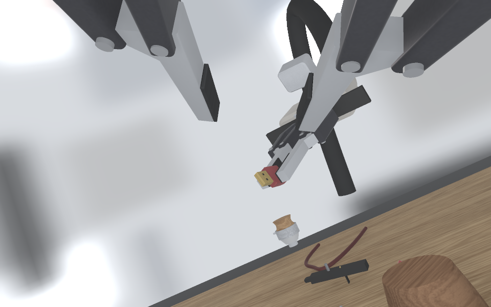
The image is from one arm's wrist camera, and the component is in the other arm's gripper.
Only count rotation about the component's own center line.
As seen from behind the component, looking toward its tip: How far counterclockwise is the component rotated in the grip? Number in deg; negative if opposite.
-22.6
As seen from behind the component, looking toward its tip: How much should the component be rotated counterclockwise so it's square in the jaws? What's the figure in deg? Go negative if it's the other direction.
22.6
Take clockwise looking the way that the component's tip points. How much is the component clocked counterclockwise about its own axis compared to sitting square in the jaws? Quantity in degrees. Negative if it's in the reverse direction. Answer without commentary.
-22.6
